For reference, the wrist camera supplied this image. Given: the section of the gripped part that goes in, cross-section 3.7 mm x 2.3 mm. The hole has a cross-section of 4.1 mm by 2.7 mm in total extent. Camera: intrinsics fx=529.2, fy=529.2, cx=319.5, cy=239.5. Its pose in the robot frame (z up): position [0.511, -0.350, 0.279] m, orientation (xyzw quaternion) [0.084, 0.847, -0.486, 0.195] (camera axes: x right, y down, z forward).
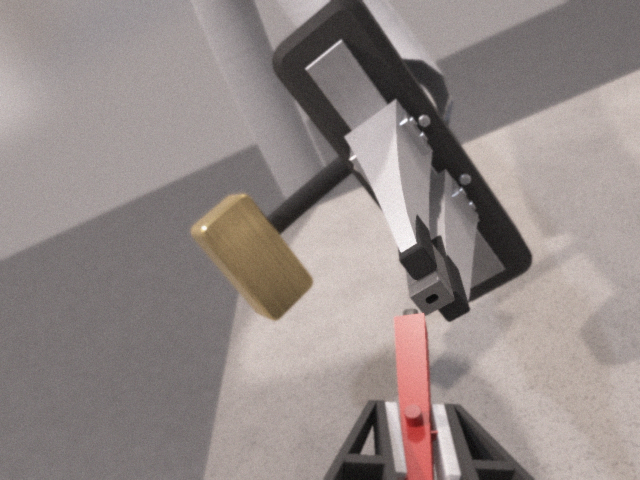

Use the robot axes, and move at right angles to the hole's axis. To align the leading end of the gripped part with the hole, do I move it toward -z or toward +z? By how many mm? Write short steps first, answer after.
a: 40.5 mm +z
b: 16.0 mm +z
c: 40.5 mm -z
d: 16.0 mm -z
Move to the right ≈ 6.1 mm, along [-0.98, 0.01, -0.19]
Move away from the viewer ≈ 15.1 mm, along [0.19, 0.05, -0.98]
z: 6.1 × -0.19 + 15.1 × -0.98 = -16.0 mm
=> d
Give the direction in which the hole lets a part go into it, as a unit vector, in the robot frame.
[0.00, -1.00, -0.05]
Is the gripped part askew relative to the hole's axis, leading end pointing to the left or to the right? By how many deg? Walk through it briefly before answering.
Leading end at x=410, y=312
30 mm back along its center line: x=415, y=410
If it were straight, that would be at x=423, y=406
The difference has a component of 8.5 px to the left
At about 5.31 px/mm, that's 8.5 / 5.31 = 1.6 mm
Its rear end leans asin(1.6 / 30) = 3° that way, so its leading end points to the right
=> Right, 3°
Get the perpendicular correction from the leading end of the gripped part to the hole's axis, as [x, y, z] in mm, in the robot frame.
[-3.2, 0.7, -15.9]
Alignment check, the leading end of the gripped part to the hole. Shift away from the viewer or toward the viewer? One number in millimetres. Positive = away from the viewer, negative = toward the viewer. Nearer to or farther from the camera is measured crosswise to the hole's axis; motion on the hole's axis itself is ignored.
15.1
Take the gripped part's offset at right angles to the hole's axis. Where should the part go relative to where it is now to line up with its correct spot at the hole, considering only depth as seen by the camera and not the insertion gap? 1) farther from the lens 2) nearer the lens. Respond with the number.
1
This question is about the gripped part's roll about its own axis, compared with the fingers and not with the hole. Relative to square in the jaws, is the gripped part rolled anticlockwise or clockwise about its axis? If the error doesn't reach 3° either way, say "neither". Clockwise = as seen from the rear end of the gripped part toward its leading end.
Anticlockwise
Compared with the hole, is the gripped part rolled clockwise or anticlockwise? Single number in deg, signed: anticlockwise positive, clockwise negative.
-24
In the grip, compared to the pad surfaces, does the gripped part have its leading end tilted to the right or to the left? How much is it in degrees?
Right, 5°
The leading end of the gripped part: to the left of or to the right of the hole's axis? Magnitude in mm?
Left, 6.1 mm
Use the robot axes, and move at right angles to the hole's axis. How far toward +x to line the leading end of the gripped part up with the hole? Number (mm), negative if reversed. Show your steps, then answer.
Move to the right ≈ 6.1 mm, along [-0.98, 0.01, -0.19]
Move away from the viewer ≈ 15.1 mm, along [0.19, 0.05, -0.98]
x: 6.1 × -0.98 + 15.1 × 0.19 = -3.1 mm
=> -3.1
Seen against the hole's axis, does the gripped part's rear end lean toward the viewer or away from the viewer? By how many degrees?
Away, 2°
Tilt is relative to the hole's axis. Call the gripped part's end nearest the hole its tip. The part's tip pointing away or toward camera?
toward
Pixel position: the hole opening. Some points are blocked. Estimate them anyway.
x=432, y=298
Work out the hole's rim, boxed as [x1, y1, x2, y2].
[425, 293, 438, 303]
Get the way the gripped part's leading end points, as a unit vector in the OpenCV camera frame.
[0.11, -0.51, 0.85]
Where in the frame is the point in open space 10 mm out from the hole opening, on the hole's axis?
x=436, y=319
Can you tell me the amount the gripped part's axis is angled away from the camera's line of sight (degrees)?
38°
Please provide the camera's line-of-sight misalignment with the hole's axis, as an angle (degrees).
35°
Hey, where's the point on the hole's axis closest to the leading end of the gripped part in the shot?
x=444, y=356
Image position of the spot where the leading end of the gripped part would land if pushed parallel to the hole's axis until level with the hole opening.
x=402, y=258
